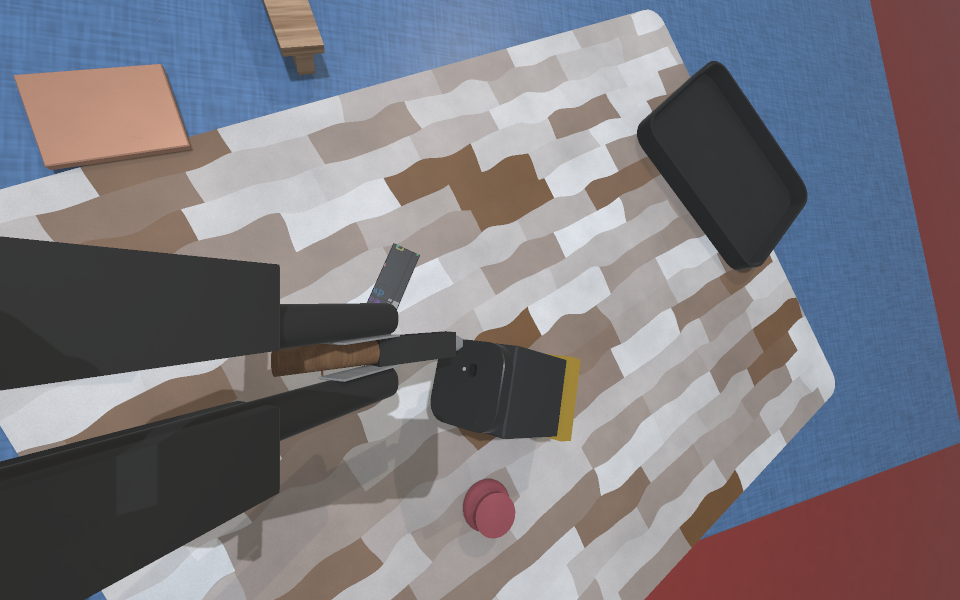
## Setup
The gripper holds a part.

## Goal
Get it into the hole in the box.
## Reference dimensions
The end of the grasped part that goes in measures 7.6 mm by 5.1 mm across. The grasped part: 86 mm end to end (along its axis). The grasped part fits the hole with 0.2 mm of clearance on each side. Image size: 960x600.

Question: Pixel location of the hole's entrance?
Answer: (472, 370)
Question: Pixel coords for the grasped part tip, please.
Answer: (461, 342)
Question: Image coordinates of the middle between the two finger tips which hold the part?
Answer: (388, 349)
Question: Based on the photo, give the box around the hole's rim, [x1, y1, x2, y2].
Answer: [468, 362, 477, 378]
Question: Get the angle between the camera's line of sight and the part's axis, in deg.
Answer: 49°
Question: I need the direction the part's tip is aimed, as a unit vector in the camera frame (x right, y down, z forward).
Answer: [0.72, 0.00, 0.70]
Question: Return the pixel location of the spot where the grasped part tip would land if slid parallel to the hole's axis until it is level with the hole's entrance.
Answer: (473, 345)
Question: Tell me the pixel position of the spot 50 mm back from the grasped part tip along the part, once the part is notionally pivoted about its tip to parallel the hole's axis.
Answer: (381, 322)
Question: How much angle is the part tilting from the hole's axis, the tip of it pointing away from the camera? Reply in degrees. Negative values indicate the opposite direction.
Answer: -6
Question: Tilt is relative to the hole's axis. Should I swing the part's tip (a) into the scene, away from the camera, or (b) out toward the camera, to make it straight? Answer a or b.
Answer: a
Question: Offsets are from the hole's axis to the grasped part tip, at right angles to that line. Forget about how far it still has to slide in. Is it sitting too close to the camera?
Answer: No
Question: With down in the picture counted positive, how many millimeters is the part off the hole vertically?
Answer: -12.5 mm
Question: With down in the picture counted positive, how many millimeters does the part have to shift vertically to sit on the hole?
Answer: 12.5 mm
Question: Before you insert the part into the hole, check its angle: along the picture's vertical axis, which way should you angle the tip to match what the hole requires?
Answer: Down
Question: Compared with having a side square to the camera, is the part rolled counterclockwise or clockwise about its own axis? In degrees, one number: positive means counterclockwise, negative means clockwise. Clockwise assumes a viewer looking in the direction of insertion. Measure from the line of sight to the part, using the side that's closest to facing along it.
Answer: -9
